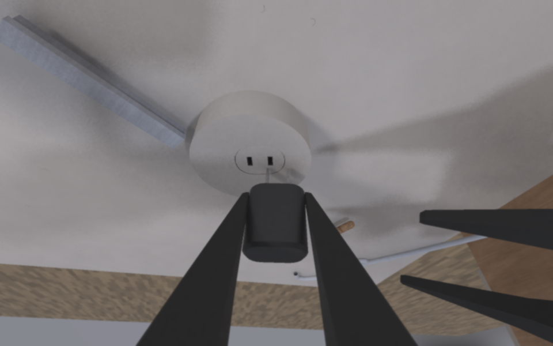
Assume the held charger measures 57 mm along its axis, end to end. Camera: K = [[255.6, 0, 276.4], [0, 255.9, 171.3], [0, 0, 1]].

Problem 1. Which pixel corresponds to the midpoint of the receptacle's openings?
(260, 161)
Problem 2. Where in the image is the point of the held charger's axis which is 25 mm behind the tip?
(276, 202)
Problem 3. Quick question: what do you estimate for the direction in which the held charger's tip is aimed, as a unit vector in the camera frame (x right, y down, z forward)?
[0.03, -0.71, 0.71]
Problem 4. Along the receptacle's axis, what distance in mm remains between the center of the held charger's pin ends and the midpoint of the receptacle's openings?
1.7 mm
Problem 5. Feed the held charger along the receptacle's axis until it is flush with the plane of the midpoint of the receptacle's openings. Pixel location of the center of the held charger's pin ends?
(277, 169)
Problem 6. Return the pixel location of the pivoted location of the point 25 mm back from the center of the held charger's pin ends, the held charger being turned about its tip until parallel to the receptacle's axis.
(278, 204)
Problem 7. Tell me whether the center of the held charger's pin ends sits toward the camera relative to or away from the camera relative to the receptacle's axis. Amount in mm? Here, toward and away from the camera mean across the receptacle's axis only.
7.1 mm away
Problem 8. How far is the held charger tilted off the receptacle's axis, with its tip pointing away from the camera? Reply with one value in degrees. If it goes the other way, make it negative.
4
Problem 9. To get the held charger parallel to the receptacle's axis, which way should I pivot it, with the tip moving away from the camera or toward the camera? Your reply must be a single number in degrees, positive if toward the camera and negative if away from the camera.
4
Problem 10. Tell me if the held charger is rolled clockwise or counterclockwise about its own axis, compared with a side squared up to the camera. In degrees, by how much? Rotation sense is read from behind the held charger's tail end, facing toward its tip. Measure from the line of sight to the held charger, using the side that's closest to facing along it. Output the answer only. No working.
1° counterclockwise
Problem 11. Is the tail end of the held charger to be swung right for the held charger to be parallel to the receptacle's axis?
yes
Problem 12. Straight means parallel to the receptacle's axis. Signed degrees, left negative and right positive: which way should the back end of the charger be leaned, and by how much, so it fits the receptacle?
+2°
